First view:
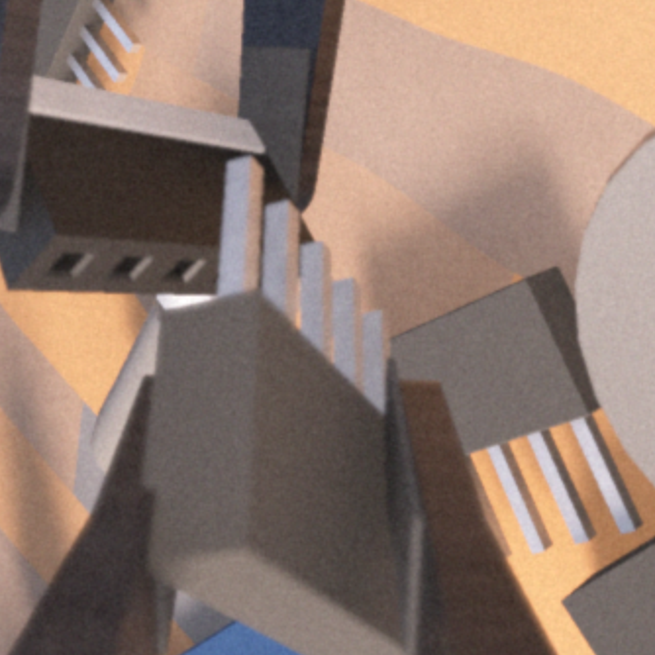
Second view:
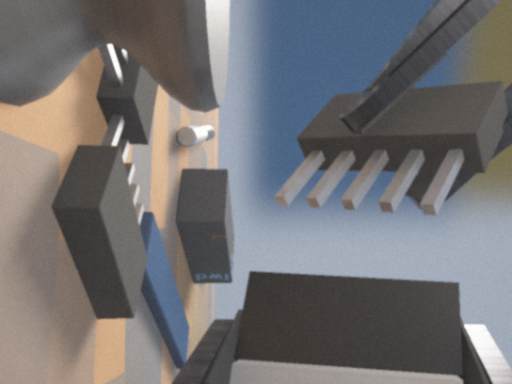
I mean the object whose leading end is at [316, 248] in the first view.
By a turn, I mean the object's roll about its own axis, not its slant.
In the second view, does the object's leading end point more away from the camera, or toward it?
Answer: Toward
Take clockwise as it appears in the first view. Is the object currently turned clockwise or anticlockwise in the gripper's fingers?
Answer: Anticlockwise
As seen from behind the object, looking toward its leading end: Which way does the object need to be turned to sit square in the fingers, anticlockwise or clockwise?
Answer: Clockwise
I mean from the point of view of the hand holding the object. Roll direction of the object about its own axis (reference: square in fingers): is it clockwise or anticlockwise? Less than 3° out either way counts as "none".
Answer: Anticlockwise
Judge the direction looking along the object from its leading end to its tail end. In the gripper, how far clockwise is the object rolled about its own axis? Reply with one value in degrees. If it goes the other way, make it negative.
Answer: 26
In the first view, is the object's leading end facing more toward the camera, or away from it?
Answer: Away
